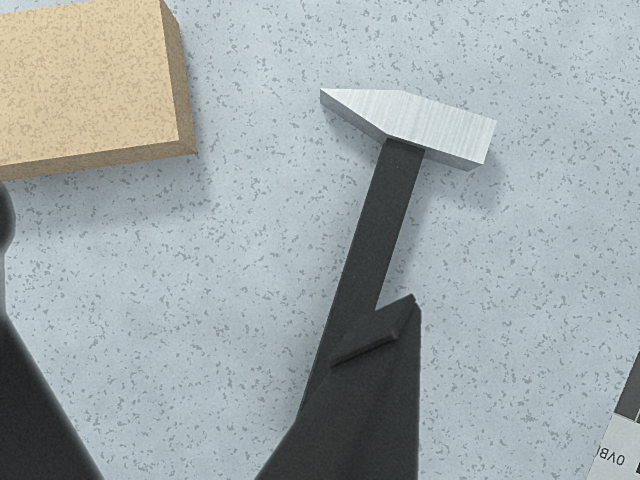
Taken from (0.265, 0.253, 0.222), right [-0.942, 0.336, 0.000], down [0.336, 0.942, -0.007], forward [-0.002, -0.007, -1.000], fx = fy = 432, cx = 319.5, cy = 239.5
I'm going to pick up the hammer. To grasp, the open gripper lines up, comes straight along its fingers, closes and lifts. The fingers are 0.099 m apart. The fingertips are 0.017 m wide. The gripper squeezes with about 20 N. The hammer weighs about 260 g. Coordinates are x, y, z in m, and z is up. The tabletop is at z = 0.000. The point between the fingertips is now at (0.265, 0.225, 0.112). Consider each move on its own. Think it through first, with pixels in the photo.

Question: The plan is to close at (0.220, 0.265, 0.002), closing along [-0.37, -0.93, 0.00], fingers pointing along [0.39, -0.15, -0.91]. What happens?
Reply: Open fingertips: (408, 332) and (414, 138)
Their height above the table: 0.002 m
Way in: a finger hits the hammer at (460, 128).
Answer: A finger hits the hammer on the way in.

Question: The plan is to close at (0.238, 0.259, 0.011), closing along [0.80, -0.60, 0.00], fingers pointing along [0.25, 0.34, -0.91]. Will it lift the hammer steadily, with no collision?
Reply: Open fingertips: (279, 205) and (473, 265)
Their height above the table: 0.011 m
Way in: clear.
The fingers overlap it by 0.009 m from their tips.
Width at the pads: 0.018 m
Once gripped, the pads press on it head-on.
Weight: about 260 g
Center of mass: (409, 146)
The pads can hold that.
Answer: Yes.

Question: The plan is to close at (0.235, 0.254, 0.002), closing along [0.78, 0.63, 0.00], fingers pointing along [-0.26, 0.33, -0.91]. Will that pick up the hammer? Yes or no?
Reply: Open fingertips: (325, 308) and (427, 143)
Their height above the table: 0.002 m
Way in: a finger hits the hammer at (405, 113).
Answer: No
